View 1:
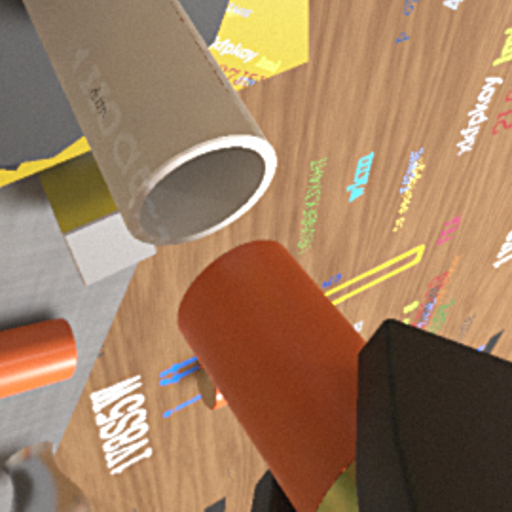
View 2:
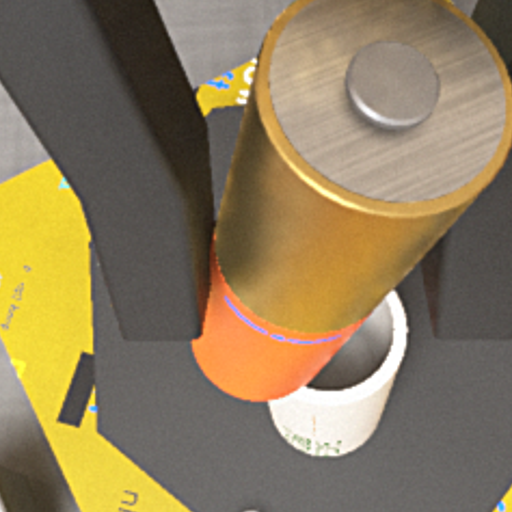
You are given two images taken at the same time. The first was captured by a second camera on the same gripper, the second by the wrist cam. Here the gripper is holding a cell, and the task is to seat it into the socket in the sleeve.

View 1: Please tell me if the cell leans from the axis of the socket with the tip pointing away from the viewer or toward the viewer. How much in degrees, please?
away, 9°
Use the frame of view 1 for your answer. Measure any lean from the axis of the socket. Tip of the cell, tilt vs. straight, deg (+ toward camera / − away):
-9°
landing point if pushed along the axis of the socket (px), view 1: [205, 233]
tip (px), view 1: [234, 290]
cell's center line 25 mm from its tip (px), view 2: [288, 280]
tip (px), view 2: [259, 334]
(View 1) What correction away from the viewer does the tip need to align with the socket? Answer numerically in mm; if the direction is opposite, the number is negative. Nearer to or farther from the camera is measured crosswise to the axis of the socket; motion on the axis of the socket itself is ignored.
-11.3
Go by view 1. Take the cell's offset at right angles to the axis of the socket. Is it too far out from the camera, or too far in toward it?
Too far out from the camera, 11.3 mm.
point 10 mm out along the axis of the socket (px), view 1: [231, 242]
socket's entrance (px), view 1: [205, 193]
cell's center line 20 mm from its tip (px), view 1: [303, 380]
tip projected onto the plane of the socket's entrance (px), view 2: [264, 354]
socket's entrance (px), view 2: [329, 328]
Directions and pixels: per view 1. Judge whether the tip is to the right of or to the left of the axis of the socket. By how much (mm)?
left, 3.0 mm
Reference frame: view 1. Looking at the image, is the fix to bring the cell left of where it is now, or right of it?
The fix is to bring it right.
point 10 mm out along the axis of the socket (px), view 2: [329, 309]
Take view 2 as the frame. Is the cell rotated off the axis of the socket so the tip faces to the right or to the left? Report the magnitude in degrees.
left, 12°
